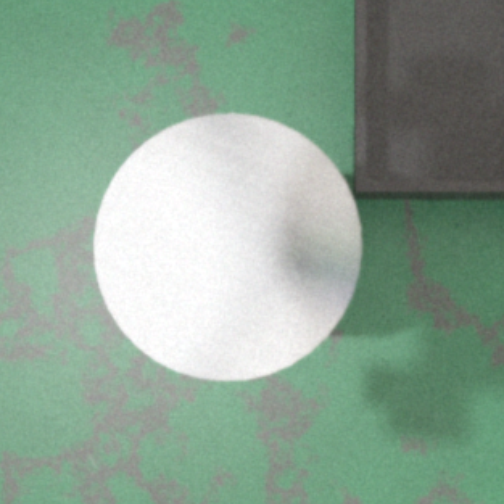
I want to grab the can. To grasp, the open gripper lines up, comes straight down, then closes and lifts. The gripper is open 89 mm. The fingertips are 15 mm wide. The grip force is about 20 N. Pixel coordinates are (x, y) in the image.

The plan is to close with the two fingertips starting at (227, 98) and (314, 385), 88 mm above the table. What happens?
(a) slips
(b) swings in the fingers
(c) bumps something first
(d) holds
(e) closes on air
d
